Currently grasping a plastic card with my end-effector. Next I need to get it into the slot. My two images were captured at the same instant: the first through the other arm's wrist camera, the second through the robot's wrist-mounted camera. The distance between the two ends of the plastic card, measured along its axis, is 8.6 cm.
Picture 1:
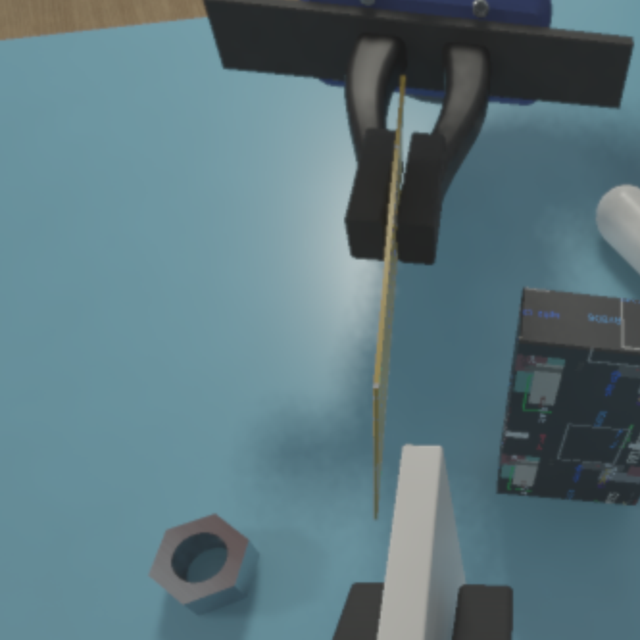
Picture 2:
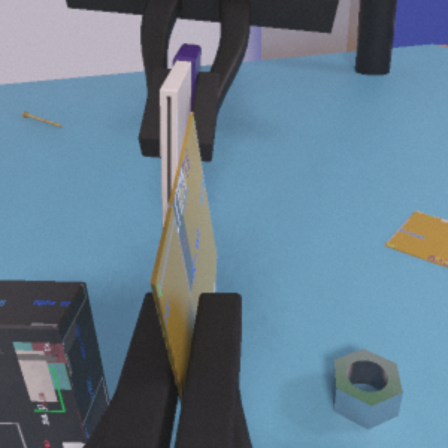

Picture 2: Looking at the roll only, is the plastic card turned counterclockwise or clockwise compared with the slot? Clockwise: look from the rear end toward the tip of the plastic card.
Counterclockwise

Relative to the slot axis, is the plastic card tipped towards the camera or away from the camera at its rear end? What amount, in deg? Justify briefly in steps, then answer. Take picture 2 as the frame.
Tip at (204, 189)
50 mm back along its center line: (195, 280)
If it were straight, that would be at (184, 287)
The difference has a component of 9.2 px towards the camera
At about 3.12 px/mm, that's 9.2 / 3.12 = 2.9 mm
Its rear end leans asin(2.9 / 50) = 3° that way, so its tip points away from the camera
So: 3 degrees towards

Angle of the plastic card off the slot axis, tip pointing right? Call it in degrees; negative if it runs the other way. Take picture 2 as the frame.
-2

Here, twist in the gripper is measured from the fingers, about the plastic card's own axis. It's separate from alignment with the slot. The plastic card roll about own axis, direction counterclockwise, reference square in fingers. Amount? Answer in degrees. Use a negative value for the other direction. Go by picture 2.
6
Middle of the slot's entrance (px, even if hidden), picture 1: (441, 528)
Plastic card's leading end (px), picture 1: (375, 467)
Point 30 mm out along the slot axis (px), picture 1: (452, 400)
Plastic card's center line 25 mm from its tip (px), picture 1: (384, 365)
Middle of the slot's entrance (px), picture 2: (169, 169)
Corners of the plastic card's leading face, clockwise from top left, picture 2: (190, 116), (193, 116), (216, 251), (214, 252)
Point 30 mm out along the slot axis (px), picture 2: (153, 214)
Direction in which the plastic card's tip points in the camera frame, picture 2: [-0.06, -0.47, 0.88]
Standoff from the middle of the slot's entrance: 12.8 mm
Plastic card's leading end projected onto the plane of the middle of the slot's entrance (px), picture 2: (208, 171)
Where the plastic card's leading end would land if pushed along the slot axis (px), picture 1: (366, 525)
